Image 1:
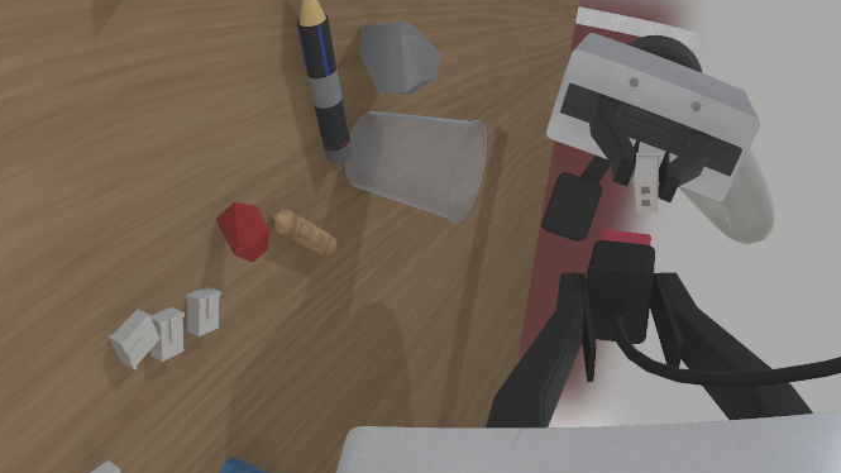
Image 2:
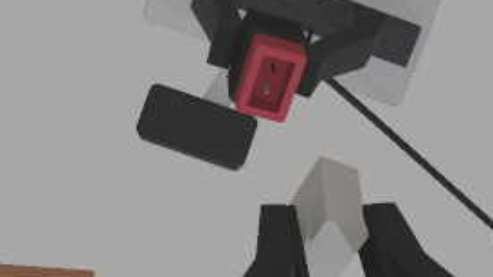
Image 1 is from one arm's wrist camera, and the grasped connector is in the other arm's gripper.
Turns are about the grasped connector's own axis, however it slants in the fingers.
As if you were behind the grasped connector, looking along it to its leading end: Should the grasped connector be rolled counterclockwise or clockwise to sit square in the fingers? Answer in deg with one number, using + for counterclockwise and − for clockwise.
23

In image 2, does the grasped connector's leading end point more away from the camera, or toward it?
Away
